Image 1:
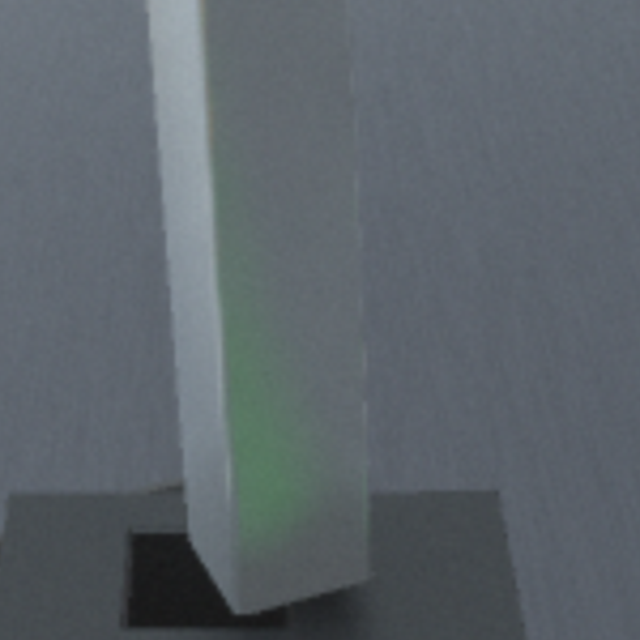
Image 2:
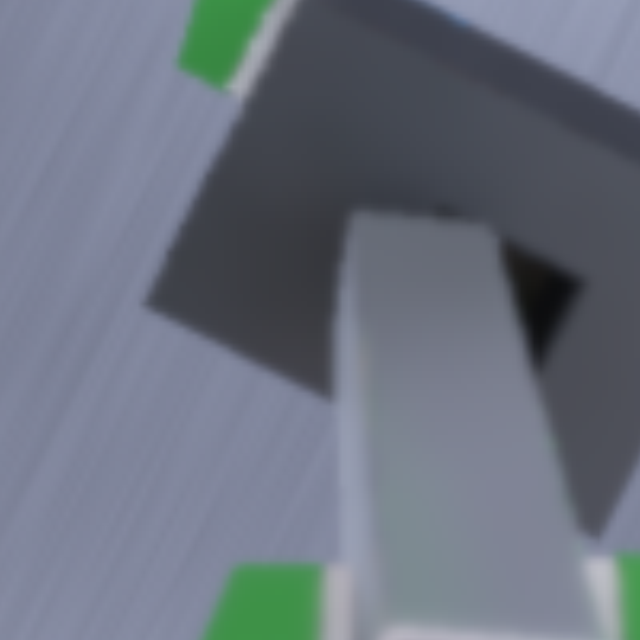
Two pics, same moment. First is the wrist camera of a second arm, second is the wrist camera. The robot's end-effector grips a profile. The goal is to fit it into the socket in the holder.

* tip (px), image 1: (279, 556)
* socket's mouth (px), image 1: (208, 574)
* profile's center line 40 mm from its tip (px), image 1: (248, 16)
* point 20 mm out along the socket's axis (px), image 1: (206, 322)
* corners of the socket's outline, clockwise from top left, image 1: (133, 528), (285, 528), (288, 624), (126, 624)
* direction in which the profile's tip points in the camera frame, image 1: [0.05, 0.91, 0.40]
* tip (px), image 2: (413, 290)
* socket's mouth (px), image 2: (476, 317)
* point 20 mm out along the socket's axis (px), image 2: (478, 382)
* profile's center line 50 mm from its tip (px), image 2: (445, 498)
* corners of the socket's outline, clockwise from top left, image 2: (442, 212), (580, 282), (509, 422), (372, 351)
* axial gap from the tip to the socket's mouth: 1.5 mm
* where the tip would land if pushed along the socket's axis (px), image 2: (413, 285)
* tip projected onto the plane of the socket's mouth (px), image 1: (279, 573)

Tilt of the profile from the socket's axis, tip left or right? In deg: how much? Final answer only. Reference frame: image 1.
right, 3 degrees

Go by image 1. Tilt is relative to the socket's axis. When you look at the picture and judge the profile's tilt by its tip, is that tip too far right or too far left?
The tip is too far right.

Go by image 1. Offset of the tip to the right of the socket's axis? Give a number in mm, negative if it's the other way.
4.9

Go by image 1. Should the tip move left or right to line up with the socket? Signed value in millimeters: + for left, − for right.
4.9

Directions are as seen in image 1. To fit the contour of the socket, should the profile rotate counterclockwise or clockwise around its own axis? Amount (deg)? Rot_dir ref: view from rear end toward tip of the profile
clockwise, 21 degrees

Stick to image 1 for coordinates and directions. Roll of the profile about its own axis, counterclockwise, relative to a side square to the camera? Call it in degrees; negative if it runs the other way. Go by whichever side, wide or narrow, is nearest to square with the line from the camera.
20

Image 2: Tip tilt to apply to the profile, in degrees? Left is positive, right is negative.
-3°
